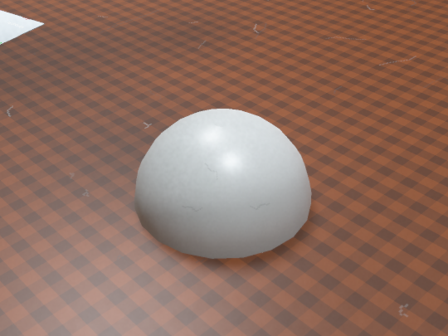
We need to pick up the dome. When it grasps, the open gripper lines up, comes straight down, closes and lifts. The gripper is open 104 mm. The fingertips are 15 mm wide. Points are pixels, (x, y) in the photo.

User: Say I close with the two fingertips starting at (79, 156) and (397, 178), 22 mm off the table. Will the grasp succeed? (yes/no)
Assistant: no
